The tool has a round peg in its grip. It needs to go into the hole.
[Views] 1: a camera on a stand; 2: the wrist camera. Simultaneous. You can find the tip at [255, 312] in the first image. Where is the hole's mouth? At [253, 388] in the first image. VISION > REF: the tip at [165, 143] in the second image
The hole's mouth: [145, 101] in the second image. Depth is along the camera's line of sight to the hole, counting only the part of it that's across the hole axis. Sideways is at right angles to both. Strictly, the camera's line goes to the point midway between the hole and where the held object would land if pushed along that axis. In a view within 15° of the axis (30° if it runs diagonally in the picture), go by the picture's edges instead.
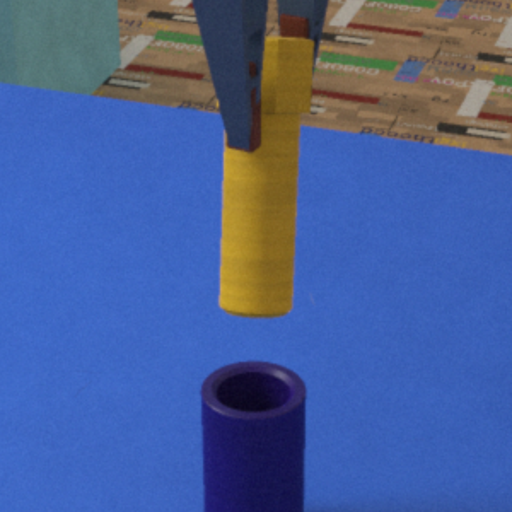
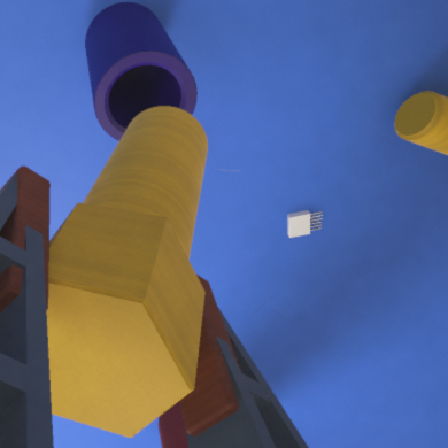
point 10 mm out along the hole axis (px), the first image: [253, 365]
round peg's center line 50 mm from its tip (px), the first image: [261, 170]
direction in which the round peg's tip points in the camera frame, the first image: [-0.05, 0.95, 0.30]
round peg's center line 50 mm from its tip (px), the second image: [136, 221]
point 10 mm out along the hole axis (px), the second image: [149, 113]
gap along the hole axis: 33 mm
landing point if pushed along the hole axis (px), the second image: [149, 99]
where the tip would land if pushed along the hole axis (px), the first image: [256, 390]
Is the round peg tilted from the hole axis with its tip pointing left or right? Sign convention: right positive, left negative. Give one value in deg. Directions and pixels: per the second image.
+14.6
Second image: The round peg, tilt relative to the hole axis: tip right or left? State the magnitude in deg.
right, 14.6°
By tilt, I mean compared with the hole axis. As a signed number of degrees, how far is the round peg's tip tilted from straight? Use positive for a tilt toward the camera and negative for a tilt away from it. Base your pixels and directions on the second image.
-13.7°
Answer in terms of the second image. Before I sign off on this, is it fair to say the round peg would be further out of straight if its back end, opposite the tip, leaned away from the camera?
No
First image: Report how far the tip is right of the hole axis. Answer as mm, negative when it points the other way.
+1
